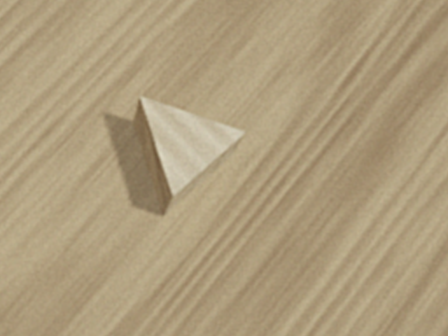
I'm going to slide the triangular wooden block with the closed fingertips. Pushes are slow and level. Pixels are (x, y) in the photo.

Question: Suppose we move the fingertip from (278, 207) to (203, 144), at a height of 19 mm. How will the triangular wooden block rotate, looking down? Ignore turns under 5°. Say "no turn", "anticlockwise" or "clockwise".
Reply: anticlockwise
